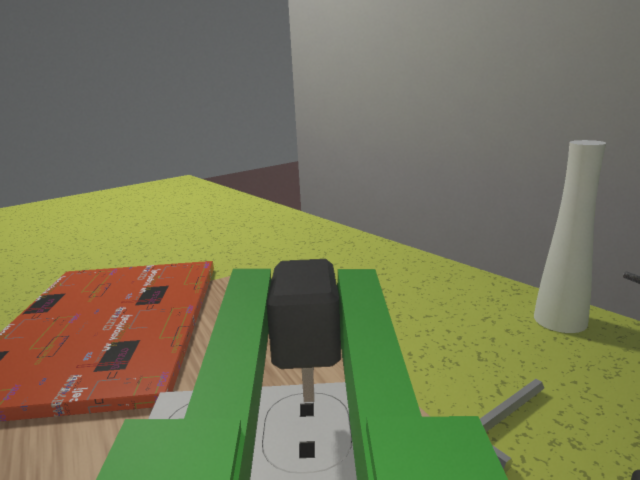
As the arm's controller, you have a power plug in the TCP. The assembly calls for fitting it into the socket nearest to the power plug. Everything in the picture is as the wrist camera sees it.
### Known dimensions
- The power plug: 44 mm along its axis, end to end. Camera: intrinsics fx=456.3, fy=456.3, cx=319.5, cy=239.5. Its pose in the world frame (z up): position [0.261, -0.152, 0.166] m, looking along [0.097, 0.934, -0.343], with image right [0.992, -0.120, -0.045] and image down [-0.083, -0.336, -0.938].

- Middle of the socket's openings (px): (307, 428)
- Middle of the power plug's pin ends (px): (309, 381)
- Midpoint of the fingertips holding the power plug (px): (304, 288)
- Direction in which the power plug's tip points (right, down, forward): [0.05, 0.97, 0.25]
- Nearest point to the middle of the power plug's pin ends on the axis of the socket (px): (303, 382)
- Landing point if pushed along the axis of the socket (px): (312, 427)

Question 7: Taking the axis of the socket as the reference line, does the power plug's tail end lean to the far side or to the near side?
Far side

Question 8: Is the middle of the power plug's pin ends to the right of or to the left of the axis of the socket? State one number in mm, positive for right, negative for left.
2.1

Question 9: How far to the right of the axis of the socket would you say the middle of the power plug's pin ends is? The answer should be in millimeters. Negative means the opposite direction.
2.1

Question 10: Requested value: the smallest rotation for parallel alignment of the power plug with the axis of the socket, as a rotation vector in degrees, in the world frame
[6, -1, 0]

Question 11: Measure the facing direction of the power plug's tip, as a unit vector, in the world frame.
[-0.01, -0.10, -1.00]

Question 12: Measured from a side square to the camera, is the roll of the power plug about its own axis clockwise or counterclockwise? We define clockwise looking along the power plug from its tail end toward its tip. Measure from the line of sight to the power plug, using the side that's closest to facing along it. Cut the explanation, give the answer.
Clockwise

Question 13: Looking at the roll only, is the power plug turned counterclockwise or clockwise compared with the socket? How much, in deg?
0 degrees

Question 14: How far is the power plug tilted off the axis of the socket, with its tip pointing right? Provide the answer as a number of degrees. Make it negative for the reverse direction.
0
